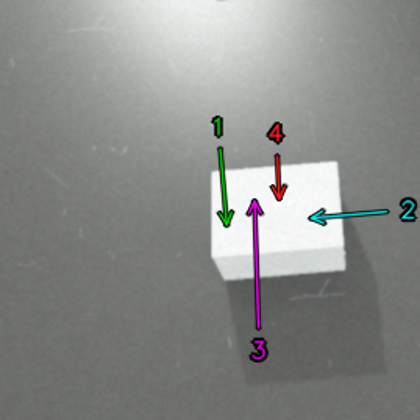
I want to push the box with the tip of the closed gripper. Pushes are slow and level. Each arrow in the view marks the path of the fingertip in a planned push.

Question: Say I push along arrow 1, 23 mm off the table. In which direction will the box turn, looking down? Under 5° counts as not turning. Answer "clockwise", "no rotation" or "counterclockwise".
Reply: counterclockwise
